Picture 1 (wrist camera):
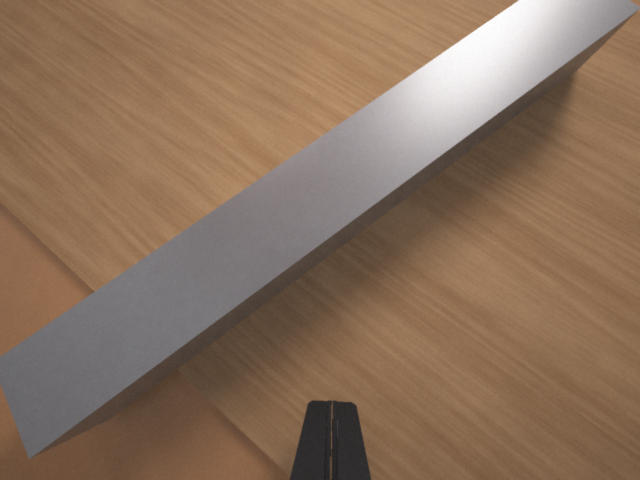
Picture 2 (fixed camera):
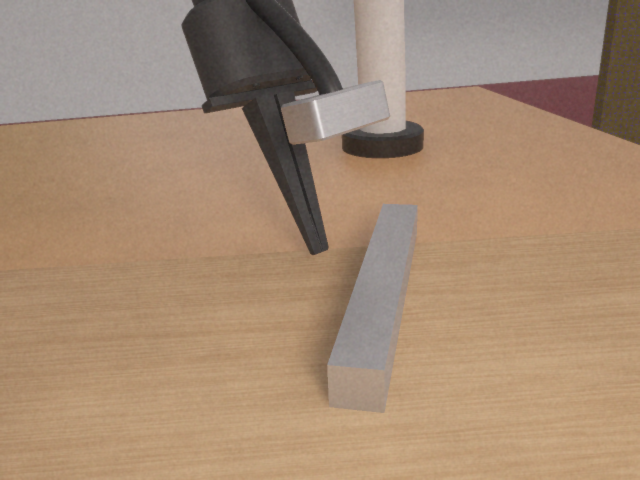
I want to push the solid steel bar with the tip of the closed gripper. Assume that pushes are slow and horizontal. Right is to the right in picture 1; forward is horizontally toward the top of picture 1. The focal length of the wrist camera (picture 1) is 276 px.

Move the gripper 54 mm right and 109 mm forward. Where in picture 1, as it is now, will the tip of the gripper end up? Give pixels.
[480, 66]

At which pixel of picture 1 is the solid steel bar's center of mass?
[348, 184]

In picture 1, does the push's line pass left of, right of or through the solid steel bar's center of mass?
Right of it

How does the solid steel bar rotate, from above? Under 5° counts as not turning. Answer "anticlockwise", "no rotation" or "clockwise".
anticlockwise
